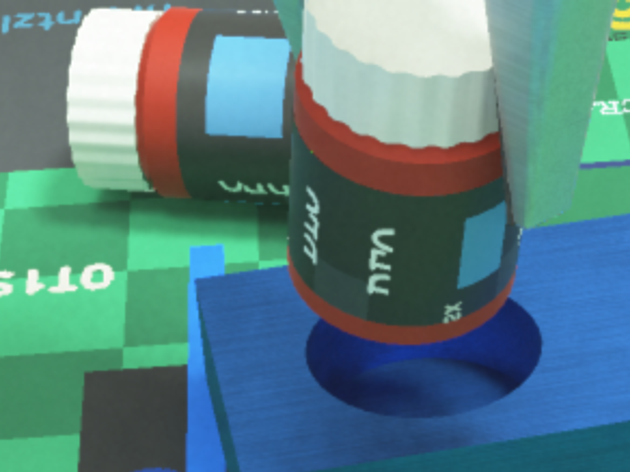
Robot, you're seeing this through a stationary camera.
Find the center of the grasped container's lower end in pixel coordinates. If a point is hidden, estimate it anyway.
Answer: (400, 270)

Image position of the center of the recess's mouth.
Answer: (423, 346)

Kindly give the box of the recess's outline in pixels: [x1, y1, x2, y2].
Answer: [305, 279, 541, 417]

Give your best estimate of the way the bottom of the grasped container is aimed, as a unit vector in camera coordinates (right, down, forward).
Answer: [-0.05, 0.63, 0.78]

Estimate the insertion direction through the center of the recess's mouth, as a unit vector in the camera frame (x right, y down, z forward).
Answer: [0.06, 0.77, 0.64]

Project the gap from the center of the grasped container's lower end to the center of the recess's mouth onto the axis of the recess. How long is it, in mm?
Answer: 14.7 mm

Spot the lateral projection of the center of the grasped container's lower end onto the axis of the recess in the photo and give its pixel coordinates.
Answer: (419, 264)

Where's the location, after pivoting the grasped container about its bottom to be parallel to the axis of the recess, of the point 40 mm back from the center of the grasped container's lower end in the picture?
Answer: (387, 26)

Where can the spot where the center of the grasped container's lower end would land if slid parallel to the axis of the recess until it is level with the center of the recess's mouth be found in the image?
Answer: (404, 352)

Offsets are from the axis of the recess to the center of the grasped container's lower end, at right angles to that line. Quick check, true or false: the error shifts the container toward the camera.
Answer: True

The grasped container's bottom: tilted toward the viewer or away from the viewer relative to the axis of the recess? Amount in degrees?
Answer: Away, 11°

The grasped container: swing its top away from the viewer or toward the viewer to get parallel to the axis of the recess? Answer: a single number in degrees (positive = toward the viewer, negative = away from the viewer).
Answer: -11

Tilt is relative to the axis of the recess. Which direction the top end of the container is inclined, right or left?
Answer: It is inclined to the right.

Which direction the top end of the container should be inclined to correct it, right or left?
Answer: It should be inclined to the left.
